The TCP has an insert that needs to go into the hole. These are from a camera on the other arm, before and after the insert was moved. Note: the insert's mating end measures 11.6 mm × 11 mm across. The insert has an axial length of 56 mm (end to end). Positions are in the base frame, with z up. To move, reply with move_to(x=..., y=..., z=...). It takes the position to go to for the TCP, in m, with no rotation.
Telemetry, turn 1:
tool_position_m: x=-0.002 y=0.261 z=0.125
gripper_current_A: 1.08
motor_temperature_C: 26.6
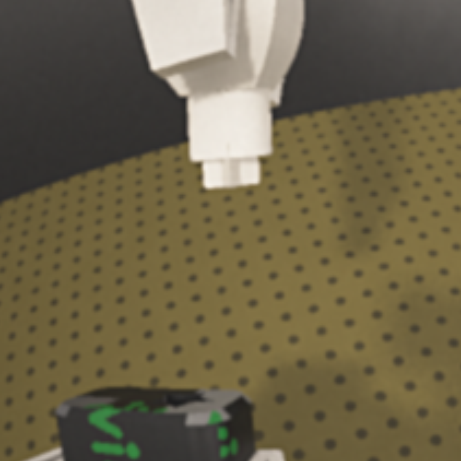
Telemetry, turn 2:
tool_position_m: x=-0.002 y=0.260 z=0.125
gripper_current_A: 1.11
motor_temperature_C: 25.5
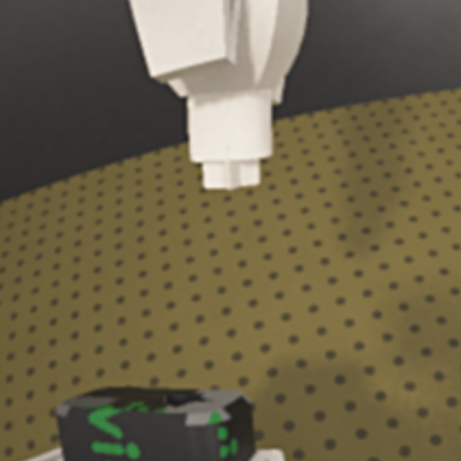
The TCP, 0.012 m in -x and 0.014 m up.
move_to(x=-0.014, y=0.260, z=0.139)
